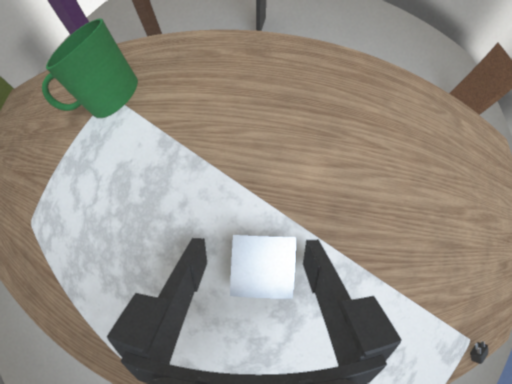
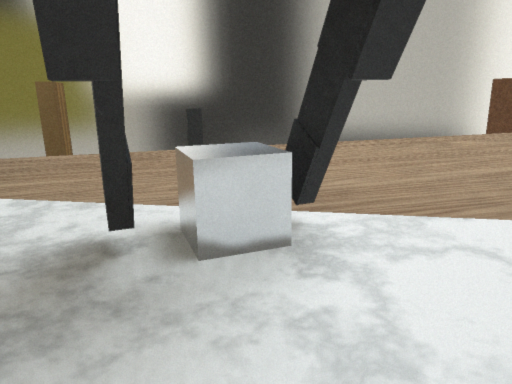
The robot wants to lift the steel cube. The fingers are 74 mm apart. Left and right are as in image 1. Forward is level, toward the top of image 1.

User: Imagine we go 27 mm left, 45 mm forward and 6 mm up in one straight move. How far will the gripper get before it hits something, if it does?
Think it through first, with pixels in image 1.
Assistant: Path of the gripper's tip: [255, 252] to [219, 192]
Height above the table: 16 mm to 22 mm
After 22 mm, a finger hits the steel cube at [295, 237].
Answer: About 22 mm
